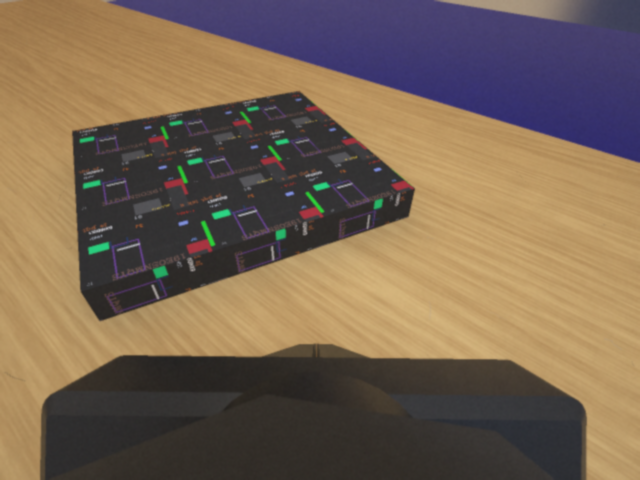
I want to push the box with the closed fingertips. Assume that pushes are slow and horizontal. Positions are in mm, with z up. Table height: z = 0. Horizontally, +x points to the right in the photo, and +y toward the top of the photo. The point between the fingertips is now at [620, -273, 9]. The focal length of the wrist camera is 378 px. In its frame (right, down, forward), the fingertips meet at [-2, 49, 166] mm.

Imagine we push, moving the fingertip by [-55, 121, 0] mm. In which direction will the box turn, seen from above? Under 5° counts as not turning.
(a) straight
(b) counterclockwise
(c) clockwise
a

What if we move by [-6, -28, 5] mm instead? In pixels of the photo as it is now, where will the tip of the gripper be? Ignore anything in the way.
[300, 411]

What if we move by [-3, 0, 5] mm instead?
[310, 345]
